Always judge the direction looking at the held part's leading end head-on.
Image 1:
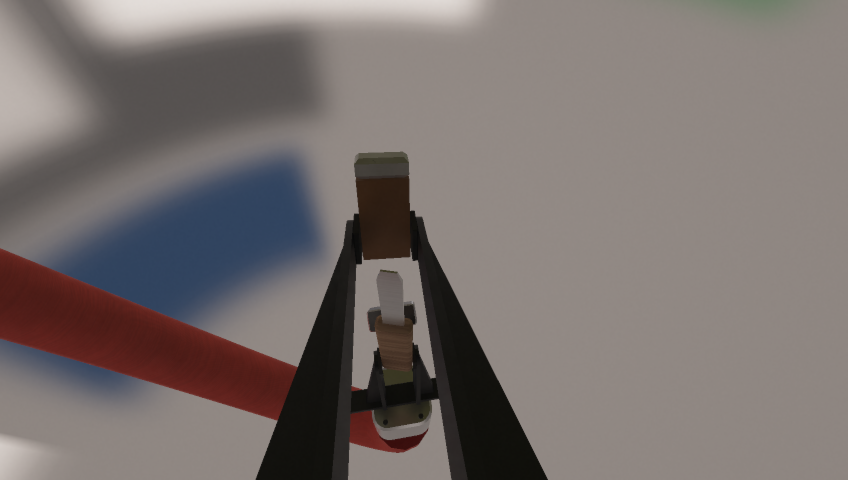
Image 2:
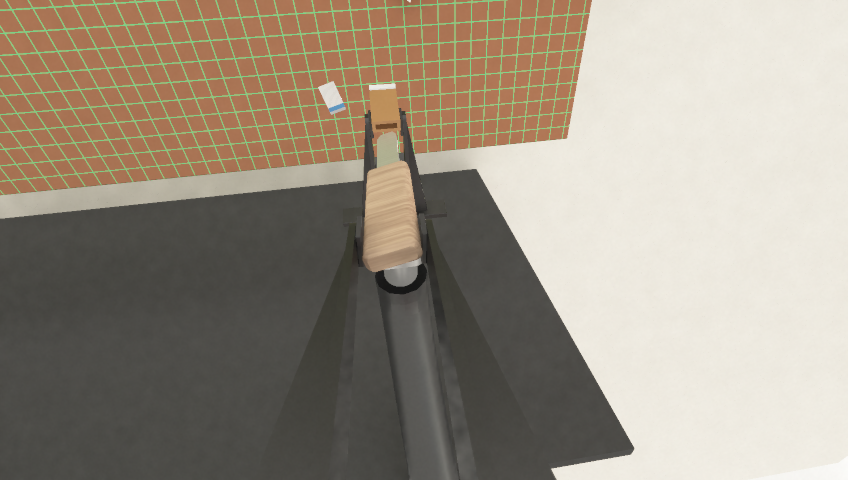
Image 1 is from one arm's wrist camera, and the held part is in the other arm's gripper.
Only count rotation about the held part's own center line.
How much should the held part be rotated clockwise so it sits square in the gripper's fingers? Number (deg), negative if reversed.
-17
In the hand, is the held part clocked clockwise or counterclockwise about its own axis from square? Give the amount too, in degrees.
clockwise, 17 deg
